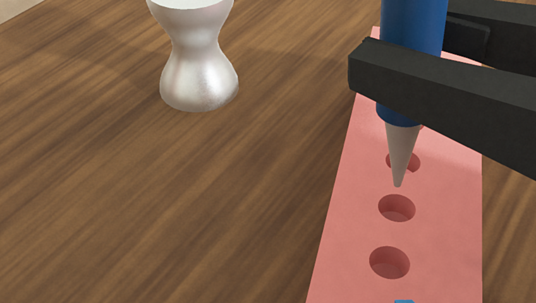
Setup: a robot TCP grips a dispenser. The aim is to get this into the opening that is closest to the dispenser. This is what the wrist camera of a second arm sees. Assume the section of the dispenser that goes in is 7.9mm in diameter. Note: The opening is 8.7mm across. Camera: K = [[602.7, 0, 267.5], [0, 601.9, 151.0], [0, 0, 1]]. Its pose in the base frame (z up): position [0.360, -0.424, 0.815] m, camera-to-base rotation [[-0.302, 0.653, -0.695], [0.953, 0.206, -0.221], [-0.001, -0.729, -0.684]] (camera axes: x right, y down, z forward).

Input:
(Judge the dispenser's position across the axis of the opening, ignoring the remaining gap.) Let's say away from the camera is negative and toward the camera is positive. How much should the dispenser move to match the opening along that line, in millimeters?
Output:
-3 mm
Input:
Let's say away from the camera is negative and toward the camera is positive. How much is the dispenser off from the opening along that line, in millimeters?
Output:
+3 mm
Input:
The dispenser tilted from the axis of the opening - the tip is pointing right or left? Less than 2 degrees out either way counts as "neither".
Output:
Right
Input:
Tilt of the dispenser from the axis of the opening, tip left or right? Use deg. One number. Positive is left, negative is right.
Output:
-5
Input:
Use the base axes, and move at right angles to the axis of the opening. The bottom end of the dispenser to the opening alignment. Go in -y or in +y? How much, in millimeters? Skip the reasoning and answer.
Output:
+y, 1 mm
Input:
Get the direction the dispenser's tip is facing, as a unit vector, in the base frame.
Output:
[-0.01, 0.08, -1.00]
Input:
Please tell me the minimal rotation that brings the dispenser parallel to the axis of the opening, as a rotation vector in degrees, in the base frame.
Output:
[-5, 0, 0]
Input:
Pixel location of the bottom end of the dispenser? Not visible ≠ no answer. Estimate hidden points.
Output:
[397, 184]
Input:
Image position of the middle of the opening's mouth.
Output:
[396, 207]
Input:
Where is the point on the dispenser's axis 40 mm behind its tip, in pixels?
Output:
[412, 21]
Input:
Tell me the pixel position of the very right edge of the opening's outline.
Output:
[415, 212]
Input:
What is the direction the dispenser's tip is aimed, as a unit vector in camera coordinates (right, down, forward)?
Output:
[0.08, 0.74, 0.67]
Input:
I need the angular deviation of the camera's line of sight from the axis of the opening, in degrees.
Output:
43 degrees
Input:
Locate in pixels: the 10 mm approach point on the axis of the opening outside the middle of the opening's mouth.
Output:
[403, 177]
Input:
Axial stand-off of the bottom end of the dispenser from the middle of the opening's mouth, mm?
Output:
10 mm
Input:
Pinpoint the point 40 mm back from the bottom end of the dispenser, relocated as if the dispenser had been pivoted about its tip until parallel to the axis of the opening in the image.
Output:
[431, 22]
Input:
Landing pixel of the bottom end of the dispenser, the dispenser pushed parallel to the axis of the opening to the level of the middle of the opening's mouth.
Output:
[390, 216]
